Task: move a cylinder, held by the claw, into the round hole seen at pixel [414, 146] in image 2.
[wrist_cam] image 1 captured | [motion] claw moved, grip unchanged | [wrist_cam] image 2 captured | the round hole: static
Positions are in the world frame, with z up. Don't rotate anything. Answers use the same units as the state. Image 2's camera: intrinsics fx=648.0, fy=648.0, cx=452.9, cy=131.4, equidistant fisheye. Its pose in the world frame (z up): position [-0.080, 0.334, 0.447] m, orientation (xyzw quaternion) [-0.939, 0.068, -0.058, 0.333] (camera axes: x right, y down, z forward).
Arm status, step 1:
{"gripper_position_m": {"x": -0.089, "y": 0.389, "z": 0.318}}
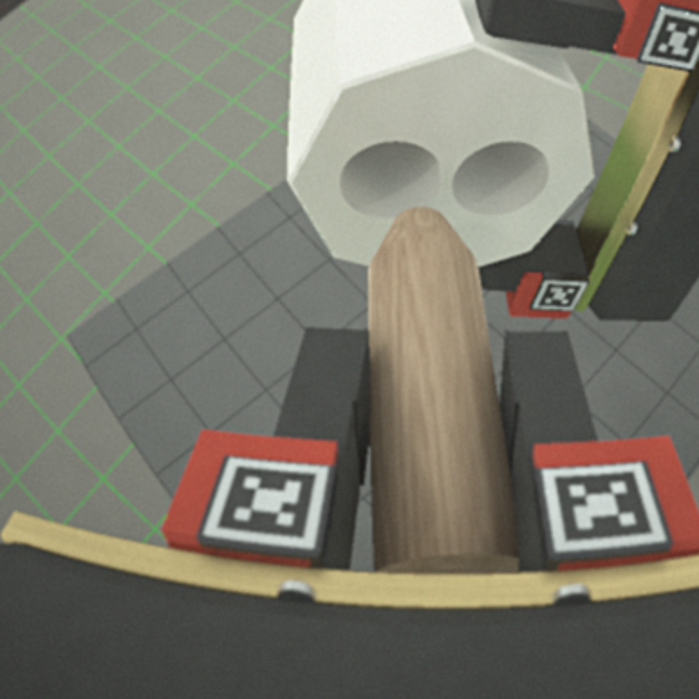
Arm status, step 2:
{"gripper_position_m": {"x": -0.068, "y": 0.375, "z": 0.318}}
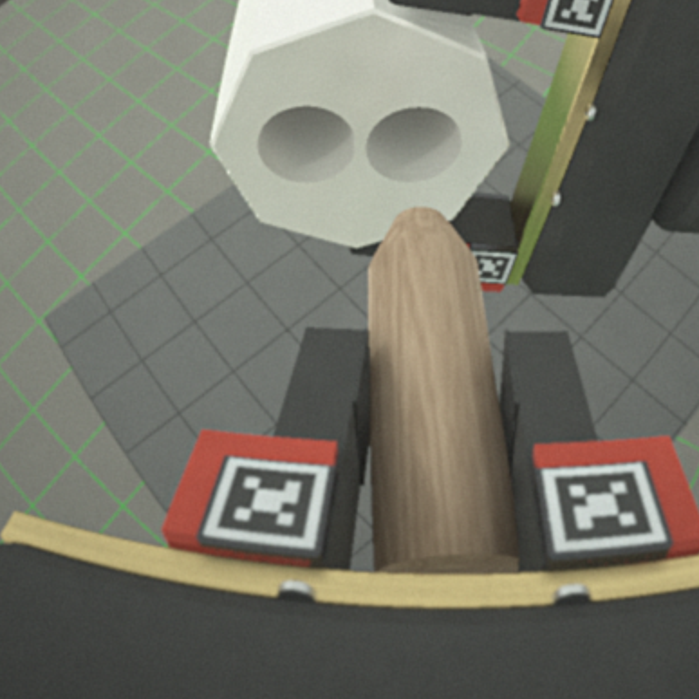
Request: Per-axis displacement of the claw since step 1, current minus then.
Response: {"x": 0.021, "y": -0.014, "z": 0.000}
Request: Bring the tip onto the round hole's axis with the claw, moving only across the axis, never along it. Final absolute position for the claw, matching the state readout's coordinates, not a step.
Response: {"x": -0.066, "y": 0.376, "z": 0.324}
